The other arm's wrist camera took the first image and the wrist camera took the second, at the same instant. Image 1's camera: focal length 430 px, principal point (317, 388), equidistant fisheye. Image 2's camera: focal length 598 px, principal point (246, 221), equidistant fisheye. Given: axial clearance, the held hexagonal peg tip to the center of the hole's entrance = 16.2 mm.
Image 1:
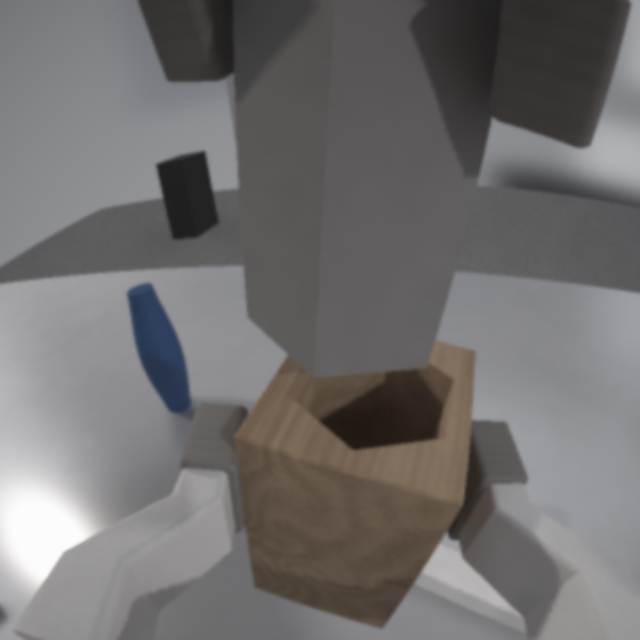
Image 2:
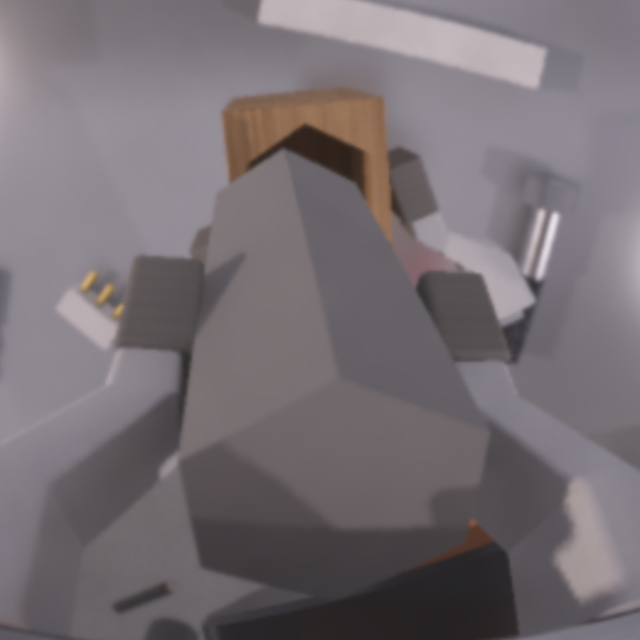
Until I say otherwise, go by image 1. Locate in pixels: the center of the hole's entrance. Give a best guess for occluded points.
(376, 386)
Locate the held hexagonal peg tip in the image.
(349, 309)
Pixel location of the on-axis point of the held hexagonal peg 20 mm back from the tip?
(362, 192)
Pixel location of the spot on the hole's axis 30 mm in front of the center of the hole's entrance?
(405, 232)
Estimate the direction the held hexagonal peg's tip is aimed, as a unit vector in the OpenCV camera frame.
[-0.04, 0.67, 0.74]
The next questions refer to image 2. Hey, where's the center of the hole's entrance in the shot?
(311, 193)
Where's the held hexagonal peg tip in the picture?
(288, 225)
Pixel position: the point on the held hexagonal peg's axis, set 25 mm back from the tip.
(297, 278)
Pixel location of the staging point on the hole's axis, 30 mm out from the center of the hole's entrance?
(324, 228)
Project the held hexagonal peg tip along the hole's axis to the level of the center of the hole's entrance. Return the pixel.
(285, 206)
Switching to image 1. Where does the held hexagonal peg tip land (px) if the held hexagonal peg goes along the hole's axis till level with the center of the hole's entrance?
(340, 386)
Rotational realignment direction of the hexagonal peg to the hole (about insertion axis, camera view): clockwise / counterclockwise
counterclockwise
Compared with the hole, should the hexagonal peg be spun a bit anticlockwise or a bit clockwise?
anticlockwise
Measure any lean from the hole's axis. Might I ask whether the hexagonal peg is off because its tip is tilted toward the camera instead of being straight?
No
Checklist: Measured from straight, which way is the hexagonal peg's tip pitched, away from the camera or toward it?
The tip is pitched 6° away from the camera.
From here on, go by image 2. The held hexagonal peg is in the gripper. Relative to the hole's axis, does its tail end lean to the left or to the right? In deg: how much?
Right, 1°
